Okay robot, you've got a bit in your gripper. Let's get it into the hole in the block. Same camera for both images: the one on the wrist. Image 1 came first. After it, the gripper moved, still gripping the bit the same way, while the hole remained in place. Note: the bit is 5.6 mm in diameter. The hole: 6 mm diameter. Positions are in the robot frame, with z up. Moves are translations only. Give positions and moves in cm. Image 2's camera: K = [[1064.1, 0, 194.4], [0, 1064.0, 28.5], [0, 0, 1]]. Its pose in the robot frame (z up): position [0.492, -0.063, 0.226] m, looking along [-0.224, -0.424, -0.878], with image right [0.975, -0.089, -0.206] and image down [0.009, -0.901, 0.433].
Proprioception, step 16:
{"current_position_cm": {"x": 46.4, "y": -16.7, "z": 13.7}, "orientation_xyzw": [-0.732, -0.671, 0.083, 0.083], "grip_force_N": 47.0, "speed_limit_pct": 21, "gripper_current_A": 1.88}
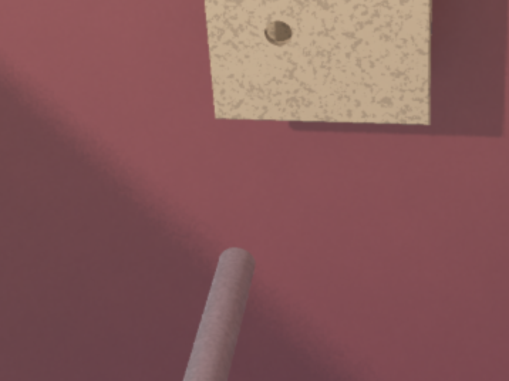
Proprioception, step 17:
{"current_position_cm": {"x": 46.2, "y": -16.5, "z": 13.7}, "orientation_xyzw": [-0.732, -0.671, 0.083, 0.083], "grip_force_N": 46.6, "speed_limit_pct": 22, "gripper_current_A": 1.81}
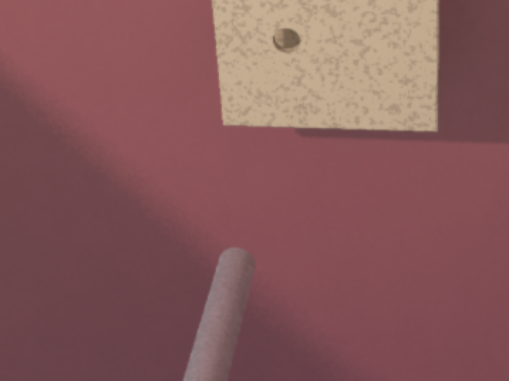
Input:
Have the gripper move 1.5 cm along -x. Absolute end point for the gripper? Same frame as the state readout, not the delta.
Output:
{"x": 44.7, "y": -16.5, "z": 13.7}
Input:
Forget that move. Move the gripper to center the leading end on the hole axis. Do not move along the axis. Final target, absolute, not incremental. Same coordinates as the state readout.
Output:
{"x": 46.0, "y": -16.4, "z": 13.7}
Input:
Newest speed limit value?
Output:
22%
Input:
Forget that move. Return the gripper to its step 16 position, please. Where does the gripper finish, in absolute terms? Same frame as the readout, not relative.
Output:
{"x": 46.4, "y": -16.7, "z": 13.7}
